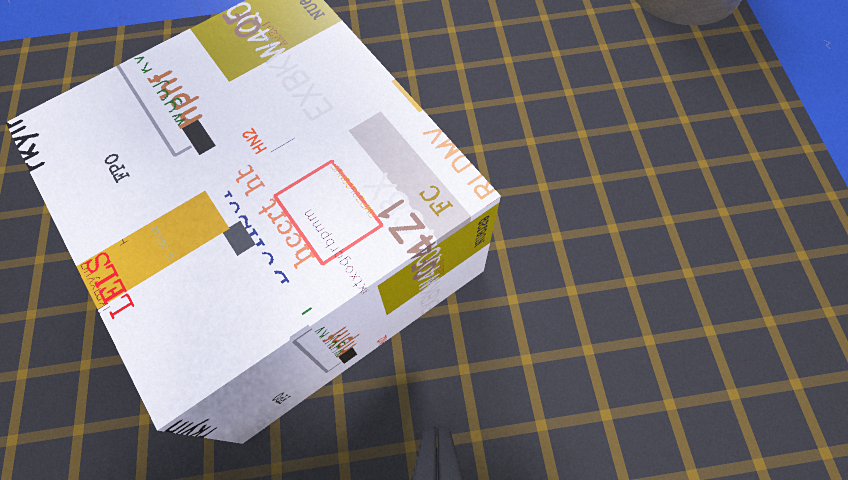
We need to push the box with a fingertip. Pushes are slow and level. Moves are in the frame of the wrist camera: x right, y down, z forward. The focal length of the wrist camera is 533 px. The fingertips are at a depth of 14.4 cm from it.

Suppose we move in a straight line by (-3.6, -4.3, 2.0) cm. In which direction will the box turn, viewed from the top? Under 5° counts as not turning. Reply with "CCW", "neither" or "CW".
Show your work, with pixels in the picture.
The push goes from (436, 432) to (316, 270).
In the picture, it goes mostly up.
The center of mass is at (271, 205). Projected to the push's height, it's at (267, 199).
The push's line passes through the center of mass.
Pushing up, through the center of mass, slides it with almost no turn.
Answer: neither
